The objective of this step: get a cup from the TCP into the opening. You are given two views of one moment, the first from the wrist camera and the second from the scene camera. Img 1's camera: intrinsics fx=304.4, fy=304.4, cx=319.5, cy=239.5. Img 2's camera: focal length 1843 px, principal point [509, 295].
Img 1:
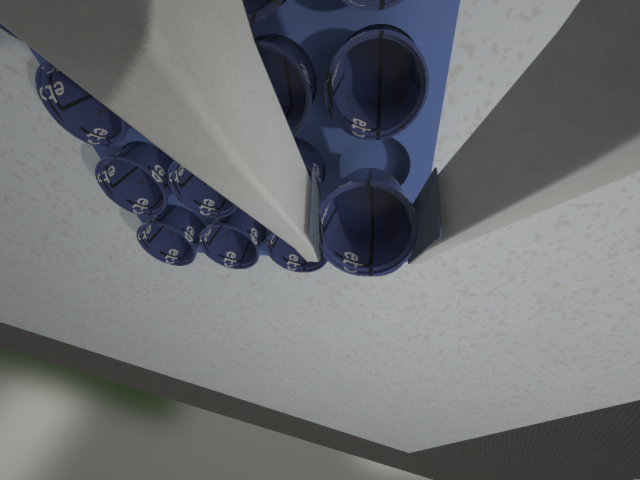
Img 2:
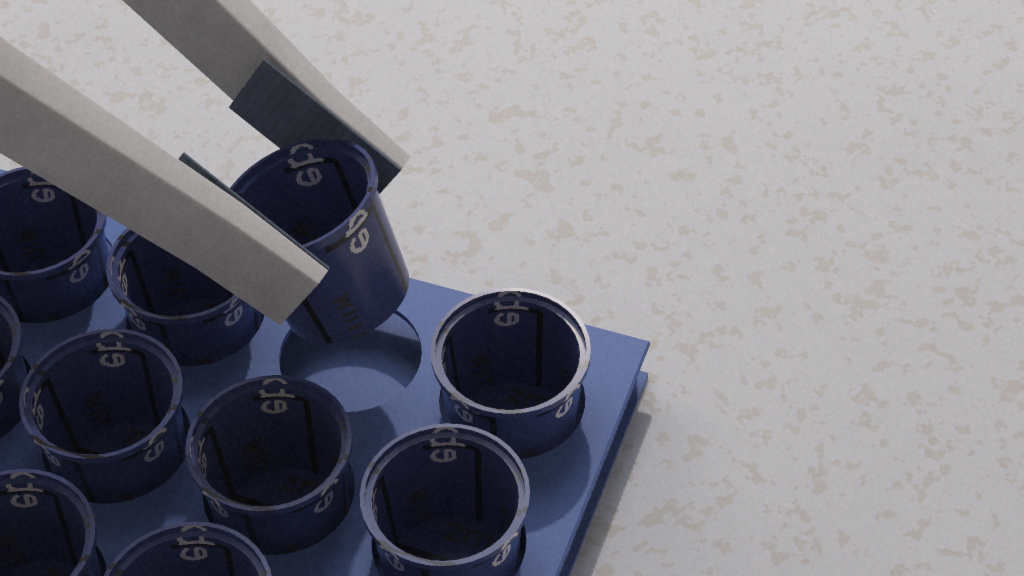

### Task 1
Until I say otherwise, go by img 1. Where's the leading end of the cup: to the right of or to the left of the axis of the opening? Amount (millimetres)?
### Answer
left, 1.6 mm
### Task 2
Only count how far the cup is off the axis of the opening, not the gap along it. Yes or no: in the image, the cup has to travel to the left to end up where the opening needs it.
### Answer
No
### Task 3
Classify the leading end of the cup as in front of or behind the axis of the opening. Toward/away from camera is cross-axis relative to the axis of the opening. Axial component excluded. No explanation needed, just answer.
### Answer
behind
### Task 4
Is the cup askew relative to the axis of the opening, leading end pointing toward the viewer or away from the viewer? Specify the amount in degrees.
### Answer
away, 17 degrees
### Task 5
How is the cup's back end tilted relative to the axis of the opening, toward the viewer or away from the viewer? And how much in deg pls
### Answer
toward, 17 degrees
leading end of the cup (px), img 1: [368, 201]
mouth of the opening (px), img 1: [374, 167]
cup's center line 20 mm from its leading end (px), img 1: [366, 218]
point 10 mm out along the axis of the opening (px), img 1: [373, 178]
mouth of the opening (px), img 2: [350, 354]
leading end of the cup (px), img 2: [347, 294]
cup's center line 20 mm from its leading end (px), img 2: [317, 235]
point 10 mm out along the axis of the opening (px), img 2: [346, 329]
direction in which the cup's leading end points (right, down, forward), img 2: [0.29, 0.68, 0.67]
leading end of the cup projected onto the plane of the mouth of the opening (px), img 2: [356, 361]
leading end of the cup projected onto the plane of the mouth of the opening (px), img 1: [370, 172]
